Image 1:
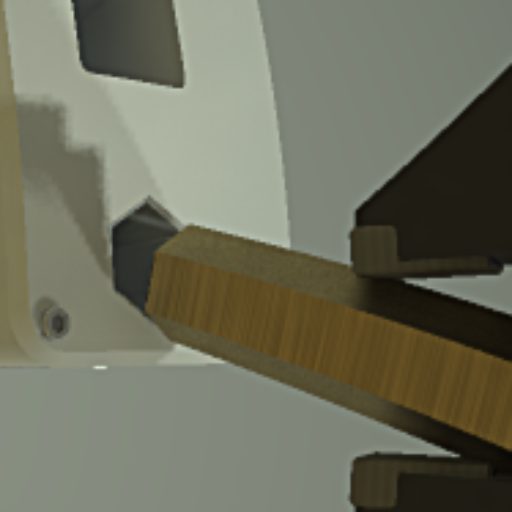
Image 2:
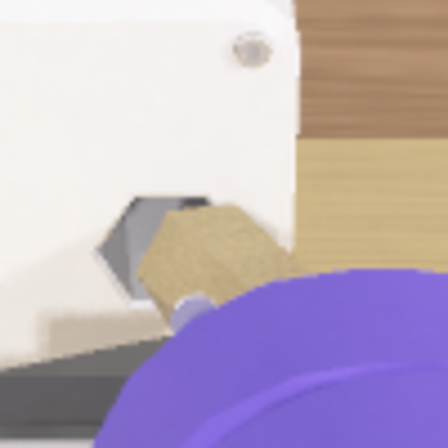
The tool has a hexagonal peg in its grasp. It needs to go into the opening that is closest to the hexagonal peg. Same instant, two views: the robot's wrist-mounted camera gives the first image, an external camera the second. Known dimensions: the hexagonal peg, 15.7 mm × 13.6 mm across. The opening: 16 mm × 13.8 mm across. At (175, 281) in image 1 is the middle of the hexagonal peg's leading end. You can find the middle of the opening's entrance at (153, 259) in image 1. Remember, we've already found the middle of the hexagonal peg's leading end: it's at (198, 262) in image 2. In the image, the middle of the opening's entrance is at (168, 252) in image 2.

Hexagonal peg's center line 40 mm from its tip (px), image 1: (440, 369)
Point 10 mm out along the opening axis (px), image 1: (201, 252)
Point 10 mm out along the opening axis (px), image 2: (173, 302)
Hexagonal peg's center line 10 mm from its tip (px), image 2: (230, 292)
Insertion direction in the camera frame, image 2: [-0.08, -0.46, 0.89]
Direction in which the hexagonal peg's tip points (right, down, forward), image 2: [-0.38, -0.23, 0.90]
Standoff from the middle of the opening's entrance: 3.4 mm
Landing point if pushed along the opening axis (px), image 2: (197, 245)
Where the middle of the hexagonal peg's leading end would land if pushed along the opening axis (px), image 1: (159, 283)
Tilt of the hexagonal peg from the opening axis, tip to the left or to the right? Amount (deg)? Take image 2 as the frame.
Left, 18°
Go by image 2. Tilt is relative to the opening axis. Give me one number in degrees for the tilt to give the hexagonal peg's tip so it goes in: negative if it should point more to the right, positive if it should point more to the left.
-18°
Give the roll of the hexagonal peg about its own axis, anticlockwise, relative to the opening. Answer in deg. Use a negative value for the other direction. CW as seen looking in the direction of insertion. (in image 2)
-1
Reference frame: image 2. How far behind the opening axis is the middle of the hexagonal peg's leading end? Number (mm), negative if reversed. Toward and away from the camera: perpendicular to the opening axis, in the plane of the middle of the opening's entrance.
-0.6
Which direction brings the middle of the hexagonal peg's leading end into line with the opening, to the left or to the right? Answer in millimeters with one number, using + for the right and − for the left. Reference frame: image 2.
-3.2
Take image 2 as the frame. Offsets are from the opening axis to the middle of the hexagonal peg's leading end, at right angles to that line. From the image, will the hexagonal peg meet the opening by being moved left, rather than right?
Yes
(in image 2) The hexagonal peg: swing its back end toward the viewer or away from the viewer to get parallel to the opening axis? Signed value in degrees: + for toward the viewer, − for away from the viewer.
-11
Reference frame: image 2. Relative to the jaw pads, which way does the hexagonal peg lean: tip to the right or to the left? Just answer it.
Left
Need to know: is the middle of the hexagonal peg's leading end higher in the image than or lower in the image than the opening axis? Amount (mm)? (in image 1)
Lower, 3.3 mm
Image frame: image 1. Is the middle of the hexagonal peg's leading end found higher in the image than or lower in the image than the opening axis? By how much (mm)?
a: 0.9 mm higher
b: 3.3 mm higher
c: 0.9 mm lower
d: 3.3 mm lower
d
